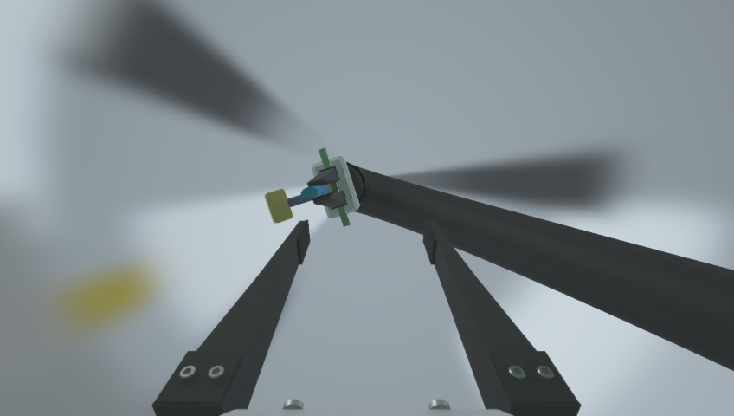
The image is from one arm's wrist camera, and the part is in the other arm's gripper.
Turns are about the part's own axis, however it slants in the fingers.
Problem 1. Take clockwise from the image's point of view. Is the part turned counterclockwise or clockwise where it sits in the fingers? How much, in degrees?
5° clockwise

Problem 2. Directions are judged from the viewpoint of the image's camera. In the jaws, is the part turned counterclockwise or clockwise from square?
Clockwise

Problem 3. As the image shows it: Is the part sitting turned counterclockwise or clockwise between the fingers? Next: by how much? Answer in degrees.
5° clockwise
